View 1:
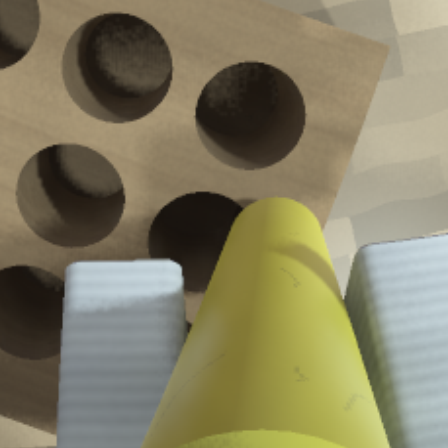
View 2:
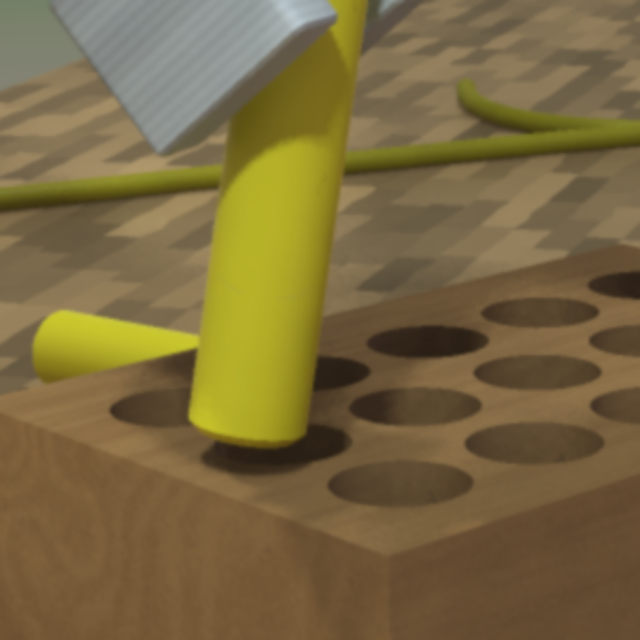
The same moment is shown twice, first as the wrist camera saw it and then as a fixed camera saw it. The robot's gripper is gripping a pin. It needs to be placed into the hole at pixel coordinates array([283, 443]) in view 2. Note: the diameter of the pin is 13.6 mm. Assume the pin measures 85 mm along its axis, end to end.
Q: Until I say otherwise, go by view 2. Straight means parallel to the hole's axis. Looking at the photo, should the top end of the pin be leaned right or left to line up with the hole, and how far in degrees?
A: Left, 10°
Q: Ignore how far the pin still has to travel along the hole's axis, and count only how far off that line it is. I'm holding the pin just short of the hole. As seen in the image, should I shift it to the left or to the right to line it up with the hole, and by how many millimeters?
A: To the right, 4.3 mm
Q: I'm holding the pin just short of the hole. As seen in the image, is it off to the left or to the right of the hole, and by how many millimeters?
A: To the left, 4.3 mm
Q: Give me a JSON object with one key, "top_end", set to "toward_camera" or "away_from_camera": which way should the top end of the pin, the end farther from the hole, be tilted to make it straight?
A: {"top_end": "toward_camera"}
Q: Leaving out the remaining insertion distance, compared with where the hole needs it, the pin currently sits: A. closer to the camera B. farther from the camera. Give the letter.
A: A
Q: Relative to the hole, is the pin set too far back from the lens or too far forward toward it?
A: Too far forward toward the lens, 9.7 mm.
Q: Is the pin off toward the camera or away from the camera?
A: toward the camera
